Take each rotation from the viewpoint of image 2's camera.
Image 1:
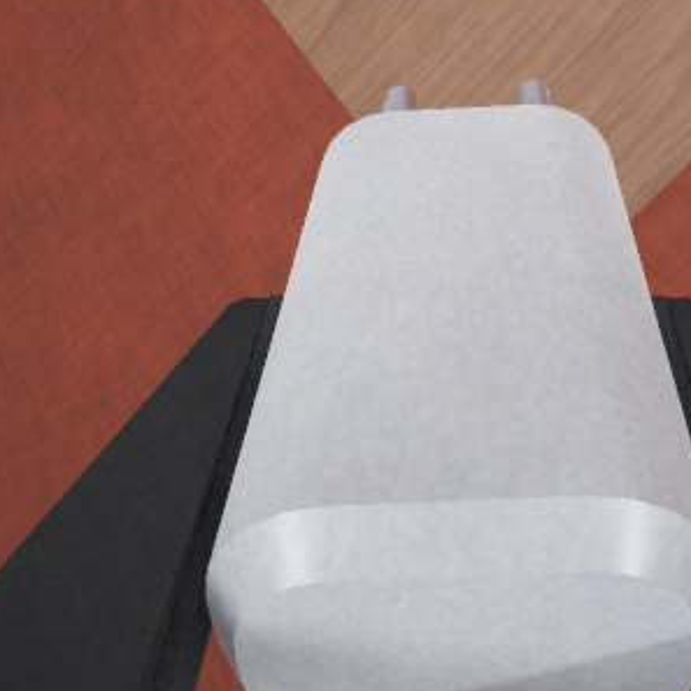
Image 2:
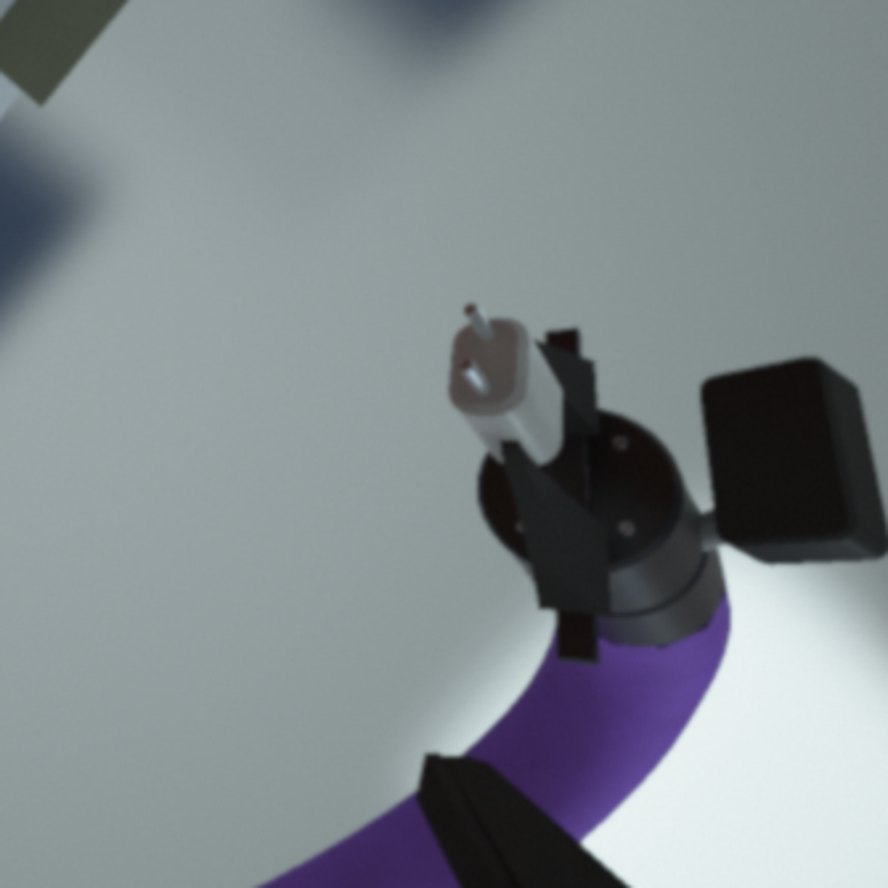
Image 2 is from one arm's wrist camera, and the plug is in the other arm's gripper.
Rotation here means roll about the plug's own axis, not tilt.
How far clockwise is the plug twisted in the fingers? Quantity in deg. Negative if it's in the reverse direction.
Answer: 3
